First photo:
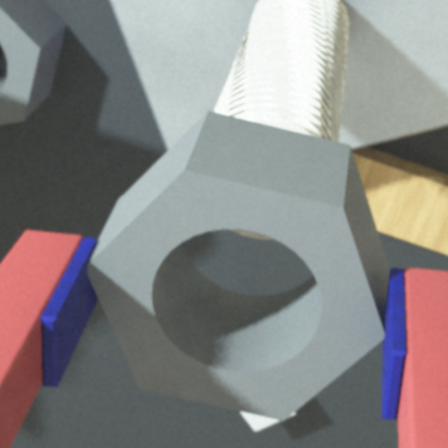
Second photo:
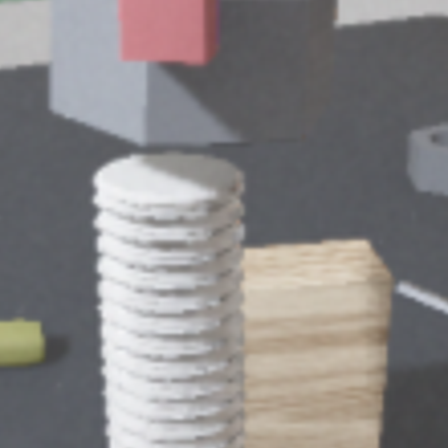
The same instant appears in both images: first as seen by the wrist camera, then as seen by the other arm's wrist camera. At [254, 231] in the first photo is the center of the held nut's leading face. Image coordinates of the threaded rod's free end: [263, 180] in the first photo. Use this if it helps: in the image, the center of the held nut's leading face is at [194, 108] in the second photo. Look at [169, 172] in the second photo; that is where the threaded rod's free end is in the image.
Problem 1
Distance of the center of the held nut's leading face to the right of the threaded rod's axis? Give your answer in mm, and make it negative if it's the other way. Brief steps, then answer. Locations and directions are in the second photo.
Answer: Leading end at [194, 108], threaded rod at [169, 172]
Gap along the axis ≈ 10.5 mm
Pushed straight on, it lands at [195, 174]
Its miss has a component of 26.5 px to the right
Scale that way ≈ 6.38 px/mm
Offset = 26.5 / 6.38 = 4.2 mm
Final answer: 4.2
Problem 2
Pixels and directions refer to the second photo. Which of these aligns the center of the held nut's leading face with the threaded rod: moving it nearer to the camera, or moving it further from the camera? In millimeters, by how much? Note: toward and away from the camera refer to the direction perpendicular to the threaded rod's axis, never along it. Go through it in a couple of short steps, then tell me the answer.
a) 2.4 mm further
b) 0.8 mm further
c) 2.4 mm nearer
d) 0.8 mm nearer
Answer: The second photo: leading end at [194, 108], threaded rod at [169, 172]
The first photo: leading end at [254, 231], threaded rod at [263, 180]
Let g be the gap along the axis, d the offset away from the second photo's camera, and s the offset to the right in the second photo
s ≈ 4.2 mm
In the second photo it looks 9.8 mm out along the axis: 0.96 g + 0.3 d = 9.8
In the first photo it looks 0.6 mm across the axis (right is positive): 0.95 d + 0.32 s = 0.6
Solving: g = 10.5 mm, d = -0.8 mm
Final answer: b
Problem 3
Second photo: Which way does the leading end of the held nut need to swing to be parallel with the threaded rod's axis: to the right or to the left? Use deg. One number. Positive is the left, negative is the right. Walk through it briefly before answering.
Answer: Leading end at [194, 108]
10 mm back along its center line: [197, 45]
If it were straight, that would be at [194, 44]
The difference has a component of 2.8 px to the right
At about 6.57 px/mm, that's 2.8 / 6.57 = 0.4 mm
Its back end leans asin(0.4 / 10) = 2° that way, so its leading end points to the left
Final answer: -2
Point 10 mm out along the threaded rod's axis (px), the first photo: [257, 206]
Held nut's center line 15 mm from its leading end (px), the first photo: [241, 282]
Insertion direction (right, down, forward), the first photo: [0.02, -0.39, 0.92]
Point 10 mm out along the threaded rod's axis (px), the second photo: [168, 111]
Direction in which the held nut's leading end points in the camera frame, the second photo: [-0.05, 0.98, 0.19]
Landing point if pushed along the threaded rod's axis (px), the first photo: [261, 202]
